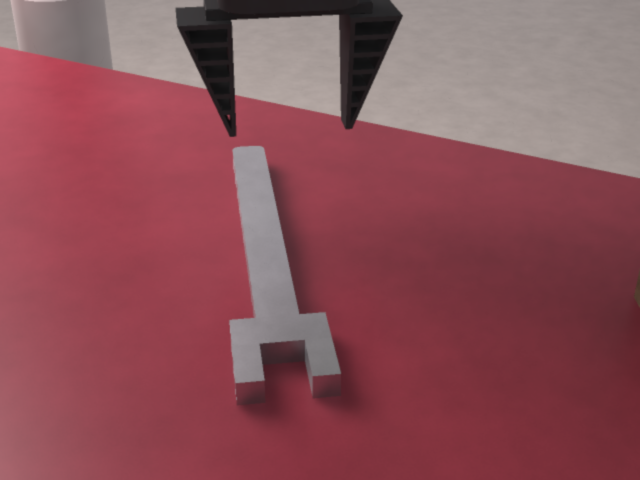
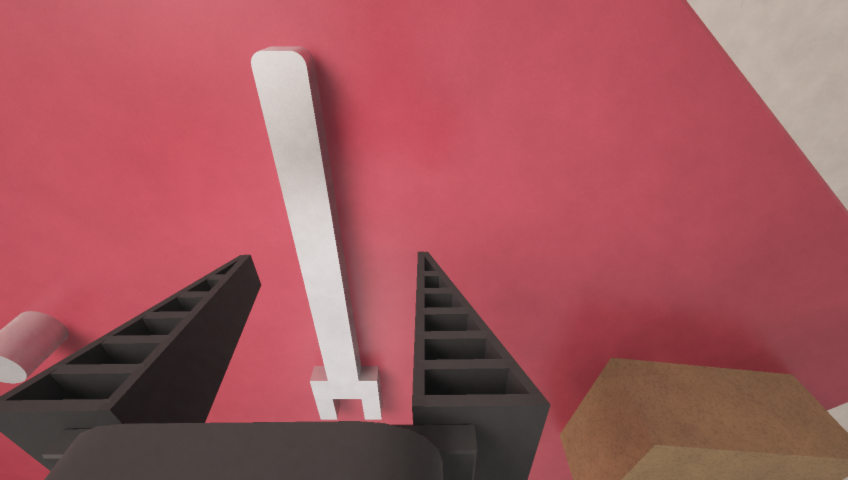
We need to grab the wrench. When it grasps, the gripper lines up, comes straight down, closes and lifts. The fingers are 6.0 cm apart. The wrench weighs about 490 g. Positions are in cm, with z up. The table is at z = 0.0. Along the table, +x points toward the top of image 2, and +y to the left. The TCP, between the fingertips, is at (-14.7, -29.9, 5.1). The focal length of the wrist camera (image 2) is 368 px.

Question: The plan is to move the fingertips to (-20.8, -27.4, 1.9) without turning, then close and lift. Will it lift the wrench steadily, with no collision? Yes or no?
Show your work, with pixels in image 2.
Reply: Open fingertips: (260, 321) and (372, 319)
Their height above the table: 1.9 cm
Way in: clear.
Between the pads: nothing. They close 0.7 cm short of it.
Answer: No

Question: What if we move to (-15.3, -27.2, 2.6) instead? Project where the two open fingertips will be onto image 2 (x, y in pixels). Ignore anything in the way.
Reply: (218, 246) and (356, 244)

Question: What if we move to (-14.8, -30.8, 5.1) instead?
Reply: (279, 272) and (440, 269)

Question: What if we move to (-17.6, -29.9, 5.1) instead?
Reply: (274, 325) and (418, 323)

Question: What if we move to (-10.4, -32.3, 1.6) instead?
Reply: (321, 124) and (479, 121)

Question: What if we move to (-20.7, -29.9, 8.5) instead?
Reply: (263, 449) and (418, 447)

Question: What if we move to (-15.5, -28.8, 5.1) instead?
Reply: (232, 286) and (389, 284)

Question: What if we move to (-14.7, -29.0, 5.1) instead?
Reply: (231, 270) and (393, 267)
